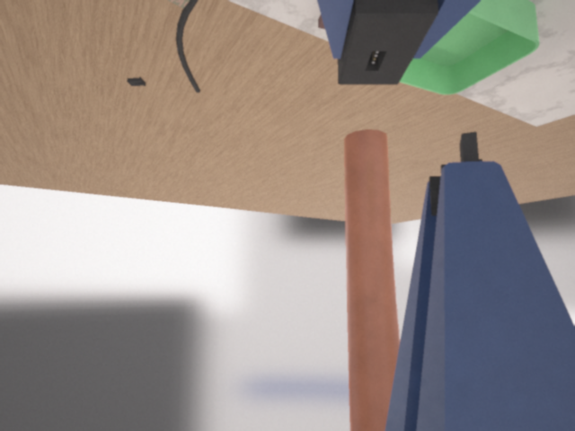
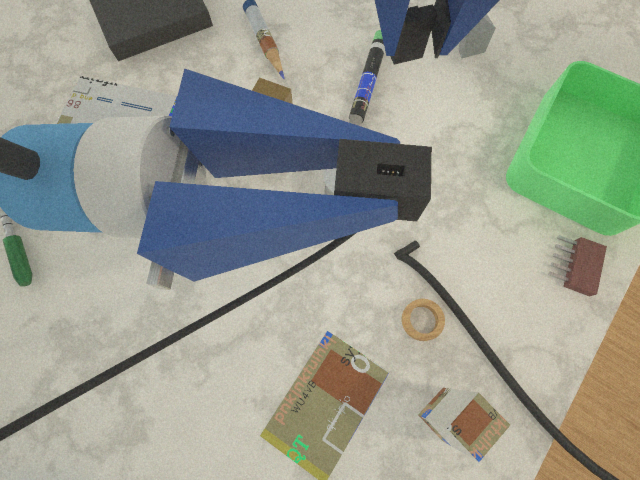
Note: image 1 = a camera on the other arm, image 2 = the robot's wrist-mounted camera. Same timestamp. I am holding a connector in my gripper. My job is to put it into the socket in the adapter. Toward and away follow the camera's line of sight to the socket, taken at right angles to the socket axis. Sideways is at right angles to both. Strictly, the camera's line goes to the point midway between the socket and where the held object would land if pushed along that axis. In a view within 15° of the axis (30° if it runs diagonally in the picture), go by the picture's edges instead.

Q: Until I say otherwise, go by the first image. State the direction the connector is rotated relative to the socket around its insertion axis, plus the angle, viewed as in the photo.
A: counterclockwise, 22.0°
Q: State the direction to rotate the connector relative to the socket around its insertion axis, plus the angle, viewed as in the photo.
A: clockwise, 22.0°
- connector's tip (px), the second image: (405, 57)
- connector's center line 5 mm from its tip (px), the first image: (468, 152)
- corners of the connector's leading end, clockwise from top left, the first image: (461, 133), (476, 131), (473, 142), (459, 144)
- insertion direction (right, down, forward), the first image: [0.00, -0.99, 0.16]
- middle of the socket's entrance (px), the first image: (375, 61)
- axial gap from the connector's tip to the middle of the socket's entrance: 29 mm
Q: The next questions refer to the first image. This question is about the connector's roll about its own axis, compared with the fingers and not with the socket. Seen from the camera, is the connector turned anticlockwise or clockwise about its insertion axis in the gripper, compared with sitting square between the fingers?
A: Anticlockwise
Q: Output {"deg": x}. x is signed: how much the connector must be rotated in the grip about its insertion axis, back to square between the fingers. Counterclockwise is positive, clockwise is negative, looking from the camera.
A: {"deg": -15.7}
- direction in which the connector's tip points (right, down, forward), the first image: [0.00, -0.99, 0.16]
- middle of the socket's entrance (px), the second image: (391, 170)
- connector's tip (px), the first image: (467, 138)
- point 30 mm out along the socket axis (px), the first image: (378, 142)
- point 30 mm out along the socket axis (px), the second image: (406, 126)
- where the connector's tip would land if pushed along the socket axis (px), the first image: (461, 60)
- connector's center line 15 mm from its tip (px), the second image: (415, 22)
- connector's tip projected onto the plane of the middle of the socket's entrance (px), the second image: (392, 108)
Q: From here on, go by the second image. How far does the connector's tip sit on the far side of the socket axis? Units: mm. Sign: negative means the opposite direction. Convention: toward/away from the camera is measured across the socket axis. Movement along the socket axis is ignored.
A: +29
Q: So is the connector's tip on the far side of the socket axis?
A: yes
